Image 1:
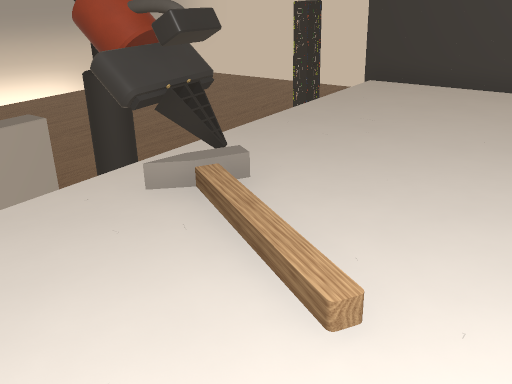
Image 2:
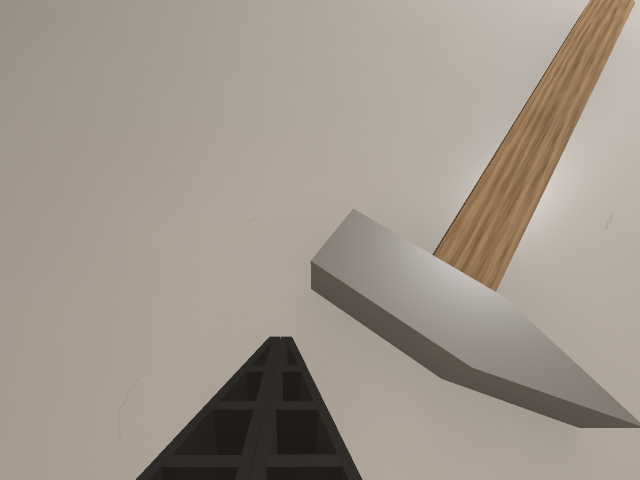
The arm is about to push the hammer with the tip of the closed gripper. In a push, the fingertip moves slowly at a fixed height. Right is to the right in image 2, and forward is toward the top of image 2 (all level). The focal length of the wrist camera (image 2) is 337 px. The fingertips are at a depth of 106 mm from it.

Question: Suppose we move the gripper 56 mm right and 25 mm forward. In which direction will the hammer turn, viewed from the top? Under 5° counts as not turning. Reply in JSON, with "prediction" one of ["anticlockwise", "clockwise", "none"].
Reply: {"prediction": "none"}
